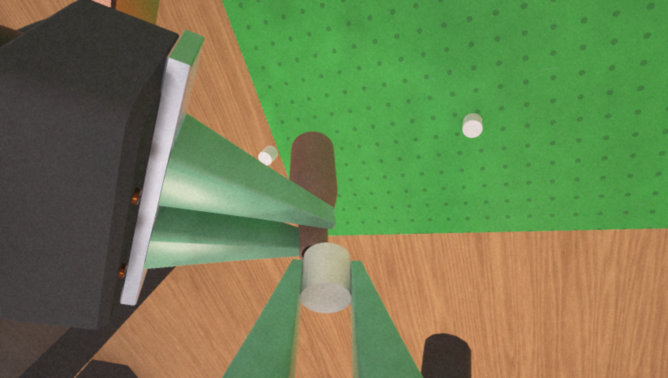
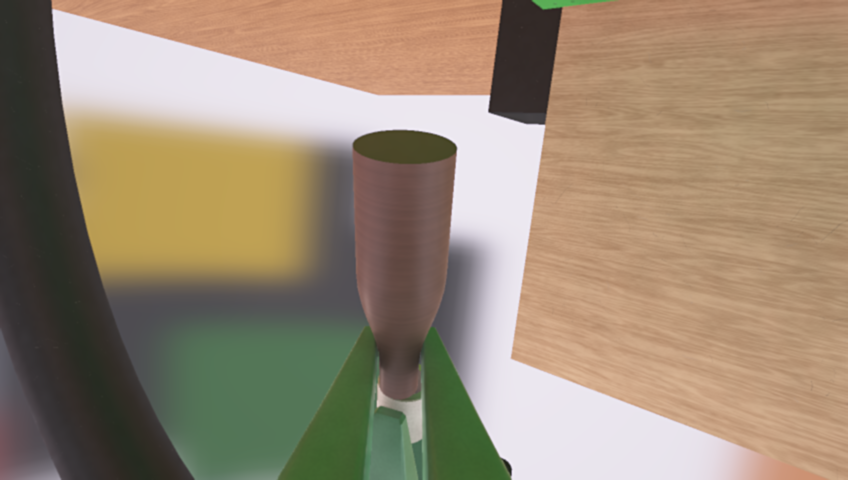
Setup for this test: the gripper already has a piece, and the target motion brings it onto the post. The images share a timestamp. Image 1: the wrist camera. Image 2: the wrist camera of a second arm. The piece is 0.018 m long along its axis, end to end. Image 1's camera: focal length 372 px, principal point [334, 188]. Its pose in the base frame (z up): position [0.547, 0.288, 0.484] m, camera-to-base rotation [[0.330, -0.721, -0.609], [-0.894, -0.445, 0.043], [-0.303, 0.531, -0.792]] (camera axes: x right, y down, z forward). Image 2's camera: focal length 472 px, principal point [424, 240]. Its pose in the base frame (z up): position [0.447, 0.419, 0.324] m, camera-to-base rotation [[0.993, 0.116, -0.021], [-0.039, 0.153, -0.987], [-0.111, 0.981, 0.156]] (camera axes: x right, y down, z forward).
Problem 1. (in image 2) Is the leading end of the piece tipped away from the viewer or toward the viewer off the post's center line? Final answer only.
away
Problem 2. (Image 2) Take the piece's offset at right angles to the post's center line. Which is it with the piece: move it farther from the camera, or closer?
Move it closer to the camera, 4 mm.
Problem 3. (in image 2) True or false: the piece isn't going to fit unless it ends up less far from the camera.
True
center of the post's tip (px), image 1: [314, 254]
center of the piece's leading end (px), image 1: [326, 257]
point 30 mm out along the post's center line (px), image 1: [315, 326]
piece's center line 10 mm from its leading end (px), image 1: [326, 279]
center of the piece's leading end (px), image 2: [406, 380]
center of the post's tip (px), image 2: [398, 384]
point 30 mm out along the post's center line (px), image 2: [396, 450]
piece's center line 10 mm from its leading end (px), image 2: [404, 404]
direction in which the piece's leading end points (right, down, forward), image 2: [0.07, -0.89, -0.45]
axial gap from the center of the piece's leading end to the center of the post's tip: 2 mm
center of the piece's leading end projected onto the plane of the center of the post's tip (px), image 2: [406, 374]
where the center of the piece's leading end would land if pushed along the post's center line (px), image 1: [326, 253]
